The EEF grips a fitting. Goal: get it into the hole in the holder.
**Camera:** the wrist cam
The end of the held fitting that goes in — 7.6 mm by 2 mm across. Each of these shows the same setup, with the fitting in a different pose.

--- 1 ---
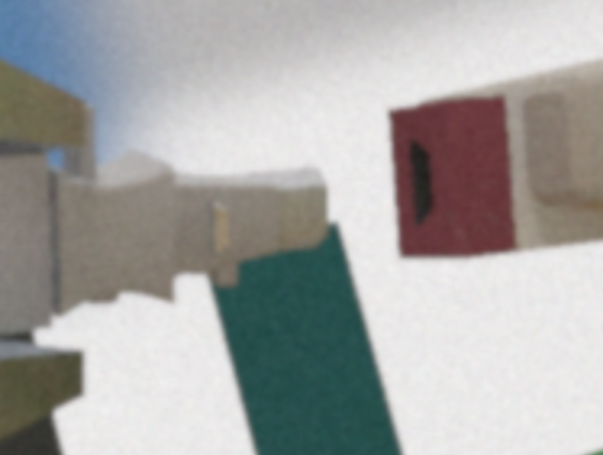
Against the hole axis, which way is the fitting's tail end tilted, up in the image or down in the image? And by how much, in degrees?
0 degrees
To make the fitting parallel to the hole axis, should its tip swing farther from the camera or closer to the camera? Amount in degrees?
7 degrees farther
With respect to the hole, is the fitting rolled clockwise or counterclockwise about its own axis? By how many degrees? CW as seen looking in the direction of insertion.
12 degrees clockwise
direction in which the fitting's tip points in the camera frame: [0.94, -0.10, 0.32]
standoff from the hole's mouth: 11.7 mm

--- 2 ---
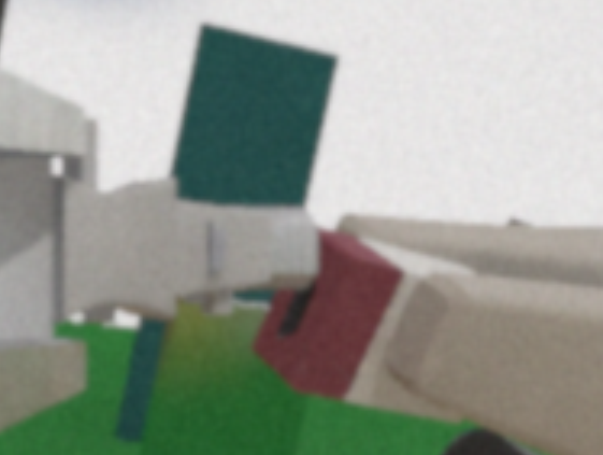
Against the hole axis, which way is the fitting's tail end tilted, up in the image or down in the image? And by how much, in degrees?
12 degrees down
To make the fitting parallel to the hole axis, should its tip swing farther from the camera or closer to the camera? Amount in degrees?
5 degrees farther
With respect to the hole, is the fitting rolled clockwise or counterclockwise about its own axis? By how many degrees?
23 degrees counterclockwise
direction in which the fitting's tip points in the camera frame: [0.92, 0.00, 0.40]
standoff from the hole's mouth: 6.8 mm

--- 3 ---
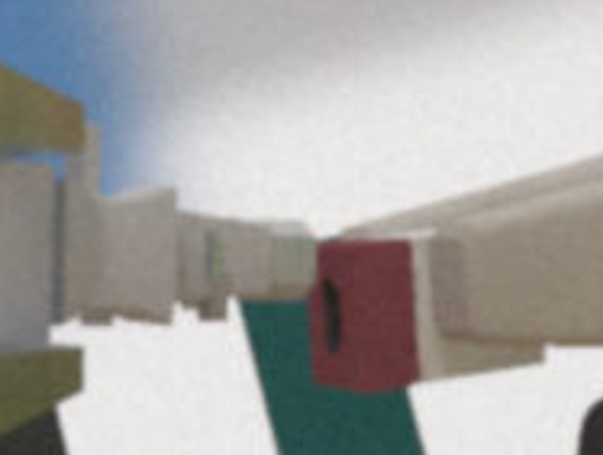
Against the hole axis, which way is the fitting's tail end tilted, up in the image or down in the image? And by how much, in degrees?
6 degrees up
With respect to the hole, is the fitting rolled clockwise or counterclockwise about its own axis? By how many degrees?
0 degrees
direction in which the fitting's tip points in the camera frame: [0.91, 0.03, 0.41]
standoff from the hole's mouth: 7.4 mm

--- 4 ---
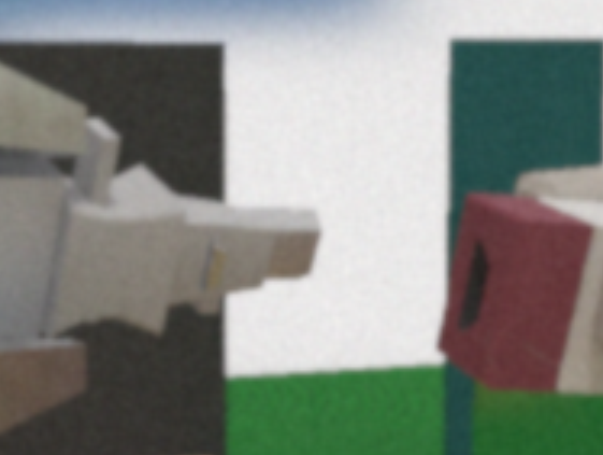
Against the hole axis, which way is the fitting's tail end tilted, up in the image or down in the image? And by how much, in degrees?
3 degrees down
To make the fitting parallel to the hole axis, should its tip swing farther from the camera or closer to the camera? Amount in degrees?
8 degrees closer
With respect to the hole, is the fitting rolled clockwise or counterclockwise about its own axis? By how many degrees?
8 degrees clockwise
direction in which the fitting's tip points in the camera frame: [0.92, 0.00, 0.40]
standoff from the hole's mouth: 10.3 mm

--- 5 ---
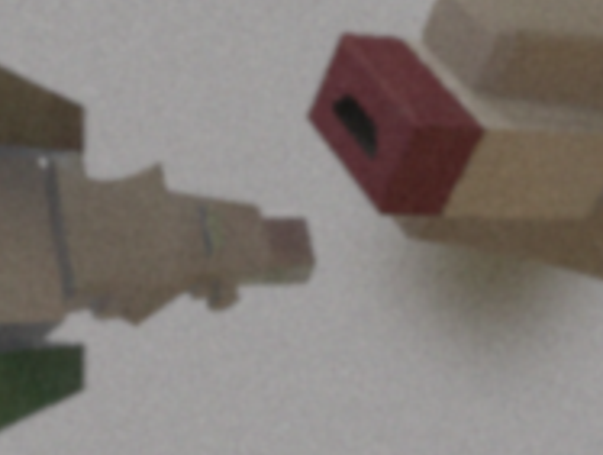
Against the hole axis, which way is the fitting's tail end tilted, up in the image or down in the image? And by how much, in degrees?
0 degrees
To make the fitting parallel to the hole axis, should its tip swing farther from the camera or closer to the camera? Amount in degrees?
2 degrees closer
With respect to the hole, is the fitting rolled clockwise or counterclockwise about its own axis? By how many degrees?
30 degrees clockwise
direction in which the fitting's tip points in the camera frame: [0.90, -0.01, 0.43]
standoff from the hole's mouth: 0.2 mm

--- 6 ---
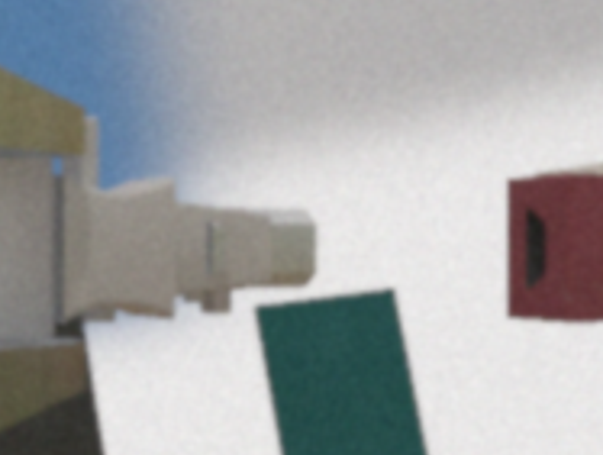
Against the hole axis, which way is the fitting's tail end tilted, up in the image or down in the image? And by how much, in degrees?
0 degrees
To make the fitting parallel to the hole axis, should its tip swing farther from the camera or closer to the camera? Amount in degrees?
0 degrees
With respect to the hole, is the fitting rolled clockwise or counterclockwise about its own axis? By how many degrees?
0 degrees
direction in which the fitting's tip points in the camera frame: [0.92, 0.00, 0.40]
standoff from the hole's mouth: 26.9 mm

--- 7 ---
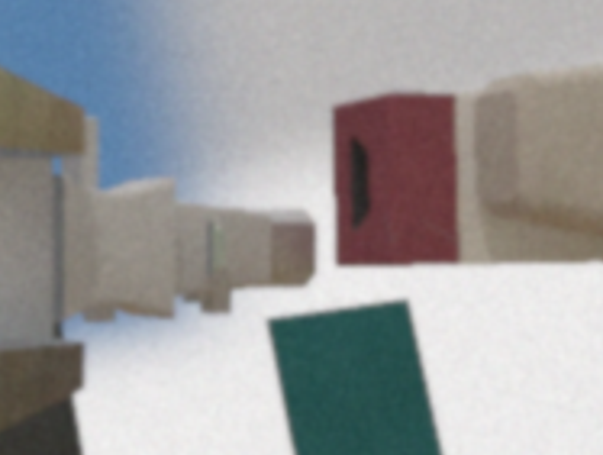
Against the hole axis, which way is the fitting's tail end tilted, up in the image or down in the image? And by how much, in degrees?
1 degree up
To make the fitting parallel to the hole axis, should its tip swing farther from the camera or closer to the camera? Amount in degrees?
1 degree closer
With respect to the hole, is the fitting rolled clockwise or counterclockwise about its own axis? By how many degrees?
1 degree clockwise
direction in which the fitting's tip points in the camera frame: [0.92, 0.00, 0.40]
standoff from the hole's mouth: 0.6 mm

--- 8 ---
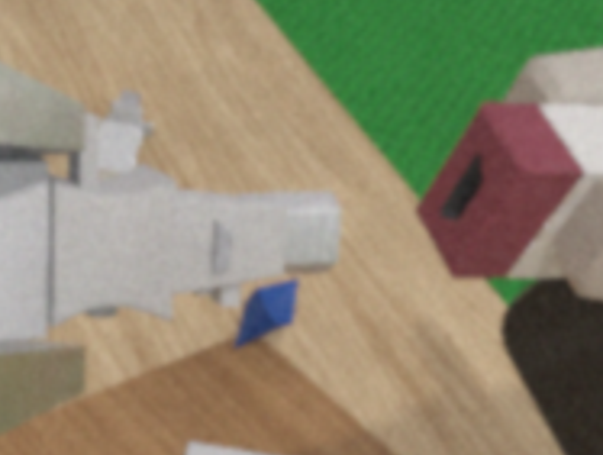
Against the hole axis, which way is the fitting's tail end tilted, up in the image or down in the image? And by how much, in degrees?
2 degrees down
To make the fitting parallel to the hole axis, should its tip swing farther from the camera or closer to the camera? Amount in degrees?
6 degrees farther
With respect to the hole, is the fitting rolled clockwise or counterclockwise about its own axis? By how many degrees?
36 degrees counterclockwise
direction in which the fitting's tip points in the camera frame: [0.97, -0.04, 0.25]
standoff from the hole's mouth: 16.2 mm
